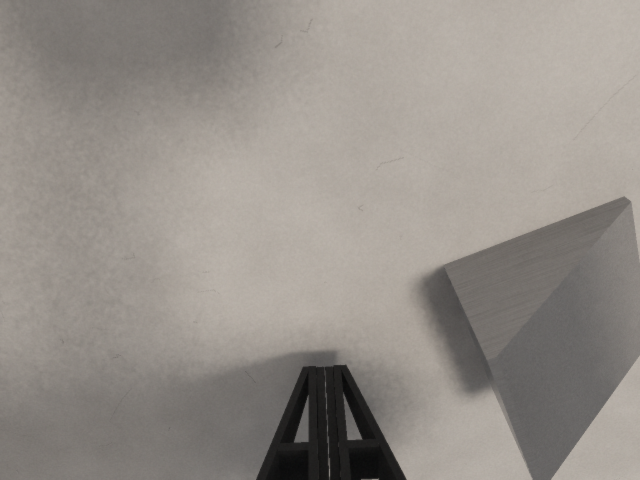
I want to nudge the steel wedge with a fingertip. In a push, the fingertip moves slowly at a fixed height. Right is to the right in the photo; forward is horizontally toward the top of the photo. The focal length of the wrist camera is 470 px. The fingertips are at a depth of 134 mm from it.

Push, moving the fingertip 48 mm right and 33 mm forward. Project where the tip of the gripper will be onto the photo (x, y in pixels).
(516, 276)

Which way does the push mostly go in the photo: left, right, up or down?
right

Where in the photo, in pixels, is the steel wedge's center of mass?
(544, 338)

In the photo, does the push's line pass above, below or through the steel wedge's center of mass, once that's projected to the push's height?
Above it

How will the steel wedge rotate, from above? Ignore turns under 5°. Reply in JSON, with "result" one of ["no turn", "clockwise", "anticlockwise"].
{"result": "clockwise"}

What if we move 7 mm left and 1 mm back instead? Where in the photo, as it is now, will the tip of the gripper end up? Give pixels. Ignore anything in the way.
(302, 377)
